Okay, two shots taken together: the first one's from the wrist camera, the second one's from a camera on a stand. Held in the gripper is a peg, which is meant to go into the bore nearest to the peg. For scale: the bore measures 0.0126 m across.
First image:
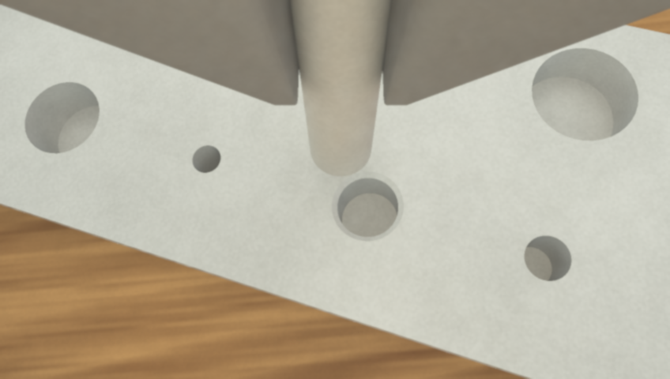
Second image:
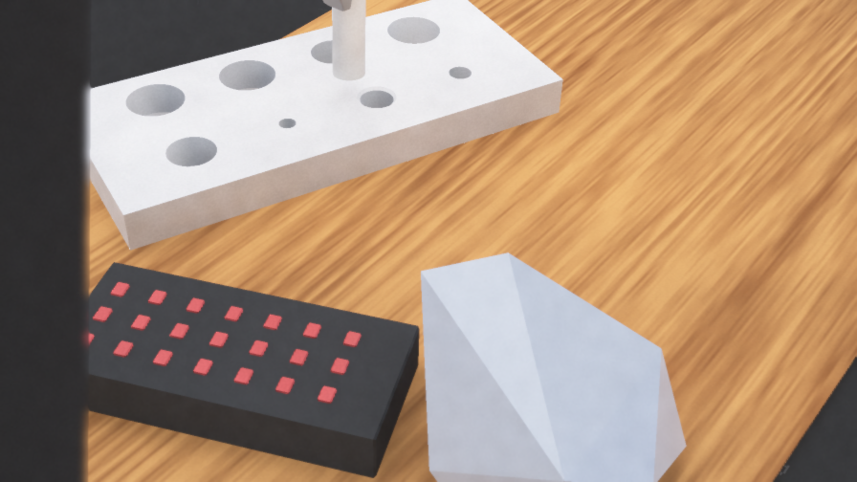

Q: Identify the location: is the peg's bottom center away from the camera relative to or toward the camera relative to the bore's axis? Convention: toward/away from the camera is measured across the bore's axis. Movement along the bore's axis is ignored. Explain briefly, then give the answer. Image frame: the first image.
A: The first image: bottom at (340, 147), bore at (367, 205)
The second image: bottom at (348, 73), bore at (376, 97)
Let g be the gap along the axis, d the offset away from the first image's camera, and s the offset to the right in the first image
s ≈ -2.9 mm
In the first image it looks 11.9 mm out along the axis: 0.26 g + 0.97 d + 0.05 s = 11.9
In the second image it looks 8.7 mm out along the axis: 0.84 g + 0.3 d + 0.46 s = 8.7
Solving: g = 8.3 mm, d = 10.2 mm
Answer: away

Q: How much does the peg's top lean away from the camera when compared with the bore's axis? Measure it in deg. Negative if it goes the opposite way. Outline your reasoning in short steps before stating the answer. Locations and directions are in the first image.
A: Bottom at (340, 147)
30 mm back along its center line: (340, 58)
If it were straight, that would be at (321, 70)
The difference has a component of 7.8 px away from the camera
At about 6.34 px/mm, that's 7.8 / 6.34 = 1.2 mm
Its top leans asin(1.2 / 30) = 2° that way, so its bottom points toward the camera
Answer: 2
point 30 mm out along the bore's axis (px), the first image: (359, 154)
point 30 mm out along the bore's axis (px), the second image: (376, 25)
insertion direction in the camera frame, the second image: [-0.03, 0.76, 0.65]
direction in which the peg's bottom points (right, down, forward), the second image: [-0.04, 0.82, 0.57]
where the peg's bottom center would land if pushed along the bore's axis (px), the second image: (349, 92)
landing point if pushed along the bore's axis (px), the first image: (344, 161)

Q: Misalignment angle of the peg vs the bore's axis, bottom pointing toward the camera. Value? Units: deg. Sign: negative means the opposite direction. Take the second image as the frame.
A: 6

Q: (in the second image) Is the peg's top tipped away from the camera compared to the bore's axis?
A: yes
